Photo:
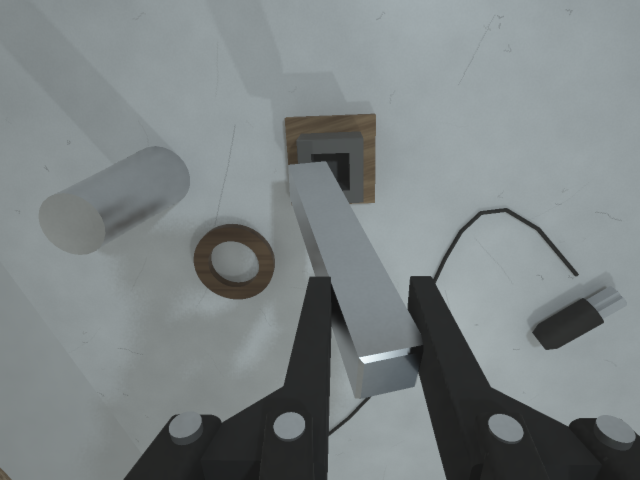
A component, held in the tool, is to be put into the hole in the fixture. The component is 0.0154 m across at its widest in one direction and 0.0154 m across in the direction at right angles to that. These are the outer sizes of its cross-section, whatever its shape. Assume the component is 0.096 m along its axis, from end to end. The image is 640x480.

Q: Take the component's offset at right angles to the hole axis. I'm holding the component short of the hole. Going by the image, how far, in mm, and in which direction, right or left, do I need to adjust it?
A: 9.6 mm, right
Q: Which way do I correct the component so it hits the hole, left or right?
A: right
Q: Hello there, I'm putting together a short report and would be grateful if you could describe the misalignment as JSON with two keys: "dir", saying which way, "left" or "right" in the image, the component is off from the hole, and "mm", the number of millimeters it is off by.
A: {"dir": "left", "mm": 9.6}
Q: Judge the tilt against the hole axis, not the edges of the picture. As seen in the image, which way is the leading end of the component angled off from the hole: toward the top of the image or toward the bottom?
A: top
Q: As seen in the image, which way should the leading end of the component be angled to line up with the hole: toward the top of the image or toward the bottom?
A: bottom
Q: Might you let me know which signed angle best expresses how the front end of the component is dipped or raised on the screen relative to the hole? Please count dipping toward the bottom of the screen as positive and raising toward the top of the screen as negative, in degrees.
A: -14°
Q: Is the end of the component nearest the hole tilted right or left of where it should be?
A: left
